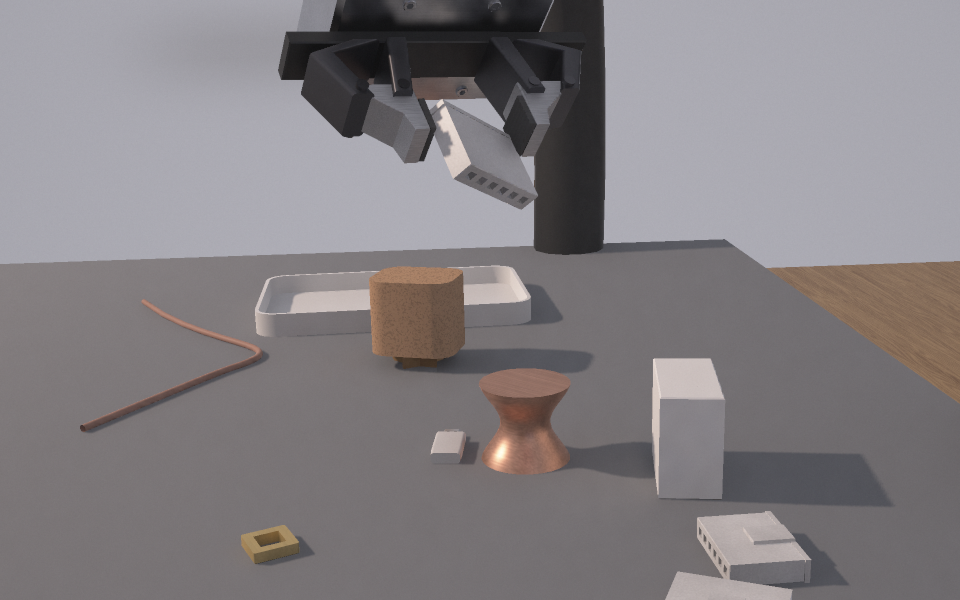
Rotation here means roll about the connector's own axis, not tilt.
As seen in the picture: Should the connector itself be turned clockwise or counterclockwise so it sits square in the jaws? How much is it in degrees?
Counterclockwise, 31 deg

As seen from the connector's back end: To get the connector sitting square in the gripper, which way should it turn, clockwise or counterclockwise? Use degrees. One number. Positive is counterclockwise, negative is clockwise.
-31
